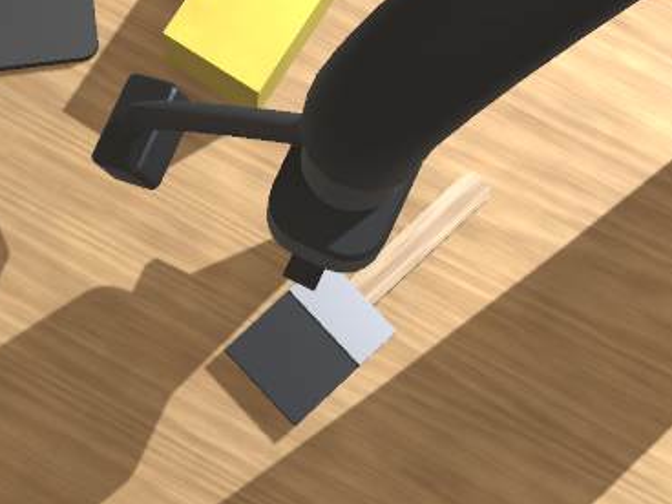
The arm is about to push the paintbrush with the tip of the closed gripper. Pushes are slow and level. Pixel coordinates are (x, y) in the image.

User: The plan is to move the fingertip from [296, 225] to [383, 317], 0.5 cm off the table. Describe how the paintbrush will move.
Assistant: It slides, and turns clockwise by about 30° (seen from above).
